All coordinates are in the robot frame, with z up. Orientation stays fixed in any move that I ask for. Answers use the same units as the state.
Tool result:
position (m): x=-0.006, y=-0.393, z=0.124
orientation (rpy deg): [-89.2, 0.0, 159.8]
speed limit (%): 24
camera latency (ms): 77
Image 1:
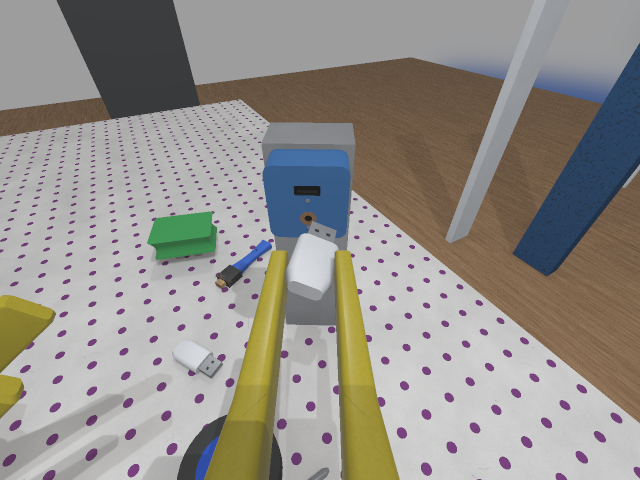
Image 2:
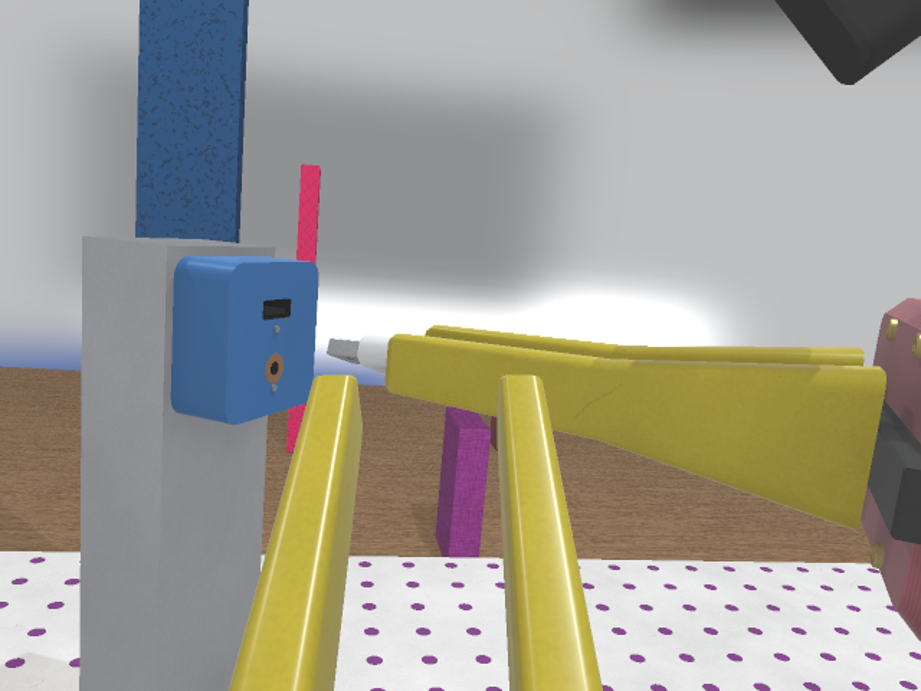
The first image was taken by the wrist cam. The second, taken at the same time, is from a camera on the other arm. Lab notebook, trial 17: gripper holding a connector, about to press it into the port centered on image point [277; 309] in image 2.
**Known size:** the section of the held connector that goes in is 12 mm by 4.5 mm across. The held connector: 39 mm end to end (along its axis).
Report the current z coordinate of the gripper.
0.124 m
